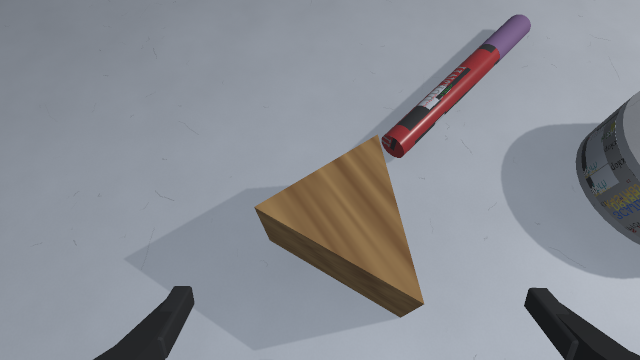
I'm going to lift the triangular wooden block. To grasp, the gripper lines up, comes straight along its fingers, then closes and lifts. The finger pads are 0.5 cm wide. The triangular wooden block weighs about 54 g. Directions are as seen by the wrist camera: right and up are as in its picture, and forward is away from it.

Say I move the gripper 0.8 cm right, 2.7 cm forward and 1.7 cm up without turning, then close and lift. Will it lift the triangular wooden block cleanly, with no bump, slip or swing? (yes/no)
no
